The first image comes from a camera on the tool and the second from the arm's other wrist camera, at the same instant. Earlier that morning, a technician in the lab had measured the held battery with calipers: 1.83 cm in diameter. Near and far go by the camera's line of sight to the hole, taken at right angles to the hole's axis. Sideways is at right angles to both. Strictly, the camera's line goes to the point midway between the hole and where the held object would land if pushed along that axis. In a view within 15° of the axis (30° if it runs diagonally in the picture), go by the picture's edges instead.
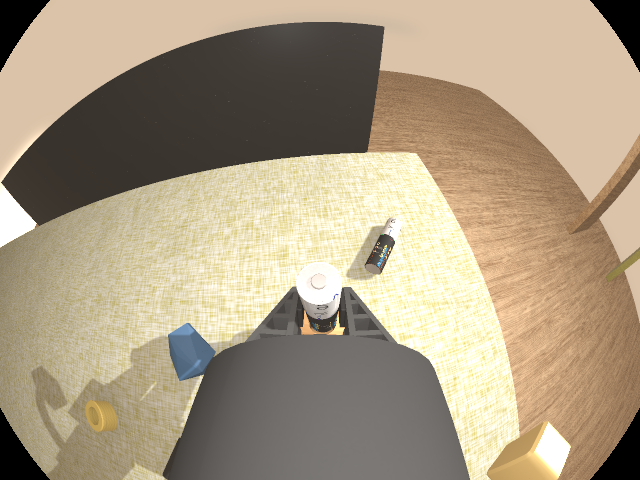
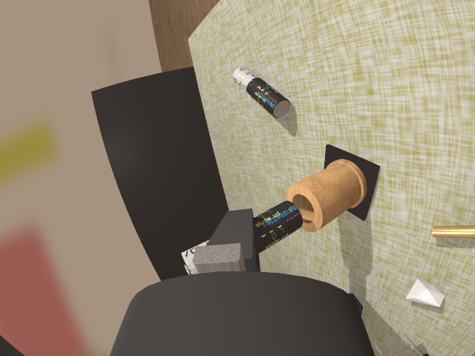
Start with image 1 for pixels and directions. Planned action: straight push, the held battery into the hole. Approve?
Yes. It's lined up and straight, so slide it straight in.
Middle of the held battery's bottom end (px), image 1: (322, 319)
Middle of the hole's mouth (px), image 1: (322, 321)
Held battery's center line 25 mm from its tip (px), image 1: (321, 309)
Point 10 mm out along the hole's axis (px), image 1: (322, 318)
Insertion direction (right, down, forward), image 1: [0.00, 0.54, 0.84]
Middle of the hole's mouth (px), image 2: (302, 208)
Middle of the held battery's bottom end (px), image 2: (292, 214)
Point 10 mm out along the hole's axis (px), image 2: (290, 215)
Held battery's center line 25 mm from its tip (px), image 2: (257, 234)
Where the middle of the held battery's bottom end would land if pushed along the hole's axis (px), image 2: (302, 208)
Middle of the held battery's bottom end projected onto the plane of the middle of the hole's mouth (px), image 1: (322, 321)
